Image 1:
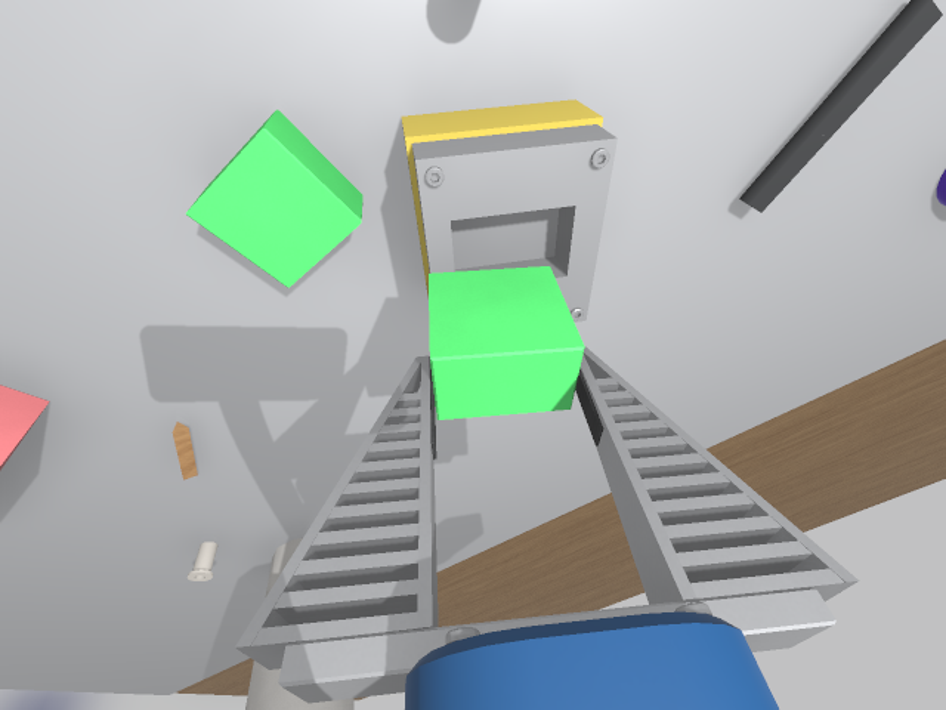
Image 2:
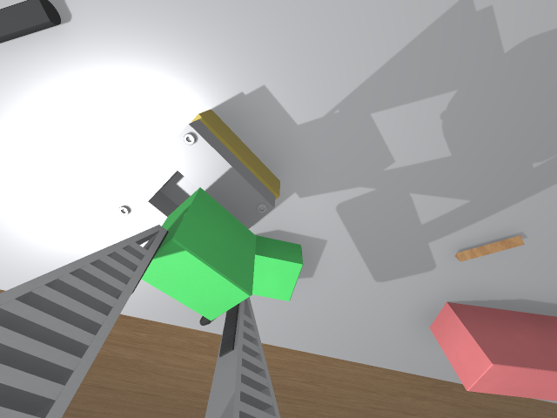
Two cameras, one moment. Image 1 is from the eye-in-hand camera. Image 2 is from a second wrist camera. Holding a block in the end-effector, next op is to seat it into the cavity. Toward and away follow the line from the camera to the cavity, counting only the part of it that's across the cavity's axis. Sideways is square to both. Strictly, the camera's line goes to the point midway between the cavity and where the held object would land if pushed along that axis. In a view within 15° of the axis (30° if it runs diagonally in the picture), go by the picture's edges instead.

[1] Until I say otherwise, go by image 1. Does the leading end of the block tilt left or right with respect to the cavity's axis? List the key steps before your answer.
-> Leading end at (489, 300)
30 mm back along its center line: (499, 353)
If it were straight, that would be at (507, 353)
The difference has a component of 7.0 px left
At about 3.1 px/mm, that's 7.0 / 3.1 = 2.3 mm
Its tail end leans asin(2.3 / 30) = 4° that way, so its leading end points right
=> Right
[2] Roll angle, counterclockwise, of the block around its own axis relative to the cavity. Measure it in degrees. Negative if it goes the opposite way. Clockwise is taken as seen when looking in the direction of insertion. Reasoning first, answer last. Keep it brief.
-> Across its leading end, its midline runs from (433, 303) to (543, 296)
Matched to the cavity, that would run from (433, 305) to (544, 295)
So it's rolled about 2° clockwise
=> -2
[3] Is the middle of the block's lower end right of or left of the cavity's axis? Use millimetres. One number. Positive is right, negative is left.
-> -15.5
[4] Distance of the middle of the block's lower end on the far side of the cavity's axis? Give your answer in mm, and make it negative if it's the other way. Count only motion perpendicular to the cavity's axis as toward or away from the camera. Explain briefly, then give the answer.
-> Image 1: leading end at (489, 300), cavity at (513, 250)
Image 2: leading end at (214, 225), cavity at (192, 211)
Let g be the gap along the axis, d the offset away from image 1's camera, and s the offset to the right in image 1
s ≈ -15.5 mm
In image 1 it looks 11.8 mm out along the axis: 0.53 g + 0.84 d + 0.07 s = 11.8
In image 2 it looks 0.2 mm out along the axis: 0.56 g - 0.82 d + 0.13 s = 0.2
Solving: g = 13.7 mm, d = 6.7 mm
=> 6.7
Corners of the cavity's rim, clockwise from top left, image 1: (450, 220), (575, 205), (567, 276), (456, 291)
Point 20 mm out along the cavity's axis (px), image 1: (526, 278)
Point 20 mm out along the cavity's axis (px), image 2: (180, 228)
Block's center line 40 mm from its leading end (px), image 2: (196, 277)
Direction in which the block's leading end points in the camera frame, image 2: [-0.04, -0.51, 0.86]
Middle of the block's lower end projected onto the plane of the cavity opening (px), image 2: (219, 214)
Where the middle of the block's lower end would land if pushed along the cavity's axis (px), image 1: (482, 280)
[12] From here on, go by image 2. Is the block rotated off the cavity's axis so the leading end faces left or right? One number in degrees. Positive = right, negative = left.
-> -4
